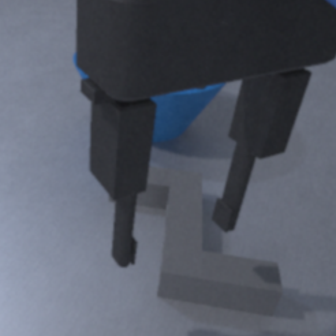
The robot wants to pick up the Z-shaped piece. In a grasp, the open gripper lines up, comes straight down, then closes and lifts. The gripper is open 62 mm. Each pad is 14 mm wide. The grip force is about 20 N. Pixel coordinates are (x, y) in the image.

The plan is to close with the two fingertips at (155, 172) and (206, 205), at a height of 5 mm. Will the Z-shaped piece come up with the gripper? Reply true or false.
false
